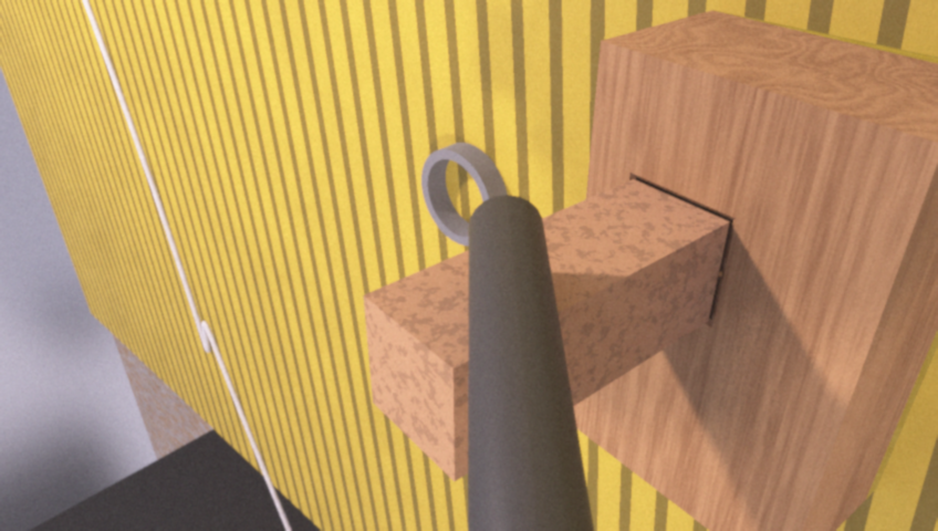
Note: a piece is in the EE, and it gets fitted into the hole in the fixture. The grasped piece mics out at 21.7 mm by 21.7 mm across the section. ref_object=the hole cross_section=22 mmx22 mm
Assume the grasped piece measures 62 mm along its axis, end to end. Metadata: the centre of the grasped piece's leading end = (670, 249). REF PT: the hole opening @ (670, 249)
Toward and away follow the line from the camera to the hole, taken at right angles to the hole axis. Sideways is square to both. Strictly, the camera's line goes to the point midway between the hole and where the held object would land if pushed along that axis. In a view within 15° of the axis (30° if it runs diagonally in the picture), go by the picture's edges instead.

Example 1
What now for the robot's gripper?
It's lined up and straight, so push it straight in.
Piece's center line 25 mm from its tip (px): (580, 297)
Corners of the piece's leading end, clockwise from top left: (633, 179), (729, 222), (708, 321), (620, 272)
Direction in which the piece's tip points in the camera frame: [0.77, -0.34, 0.53]

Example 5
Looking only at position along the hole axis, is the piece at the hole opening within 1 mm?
Yes
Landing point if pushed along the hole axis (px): (670, 249)
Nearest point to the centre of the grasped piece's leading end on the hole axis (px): (670, 249)
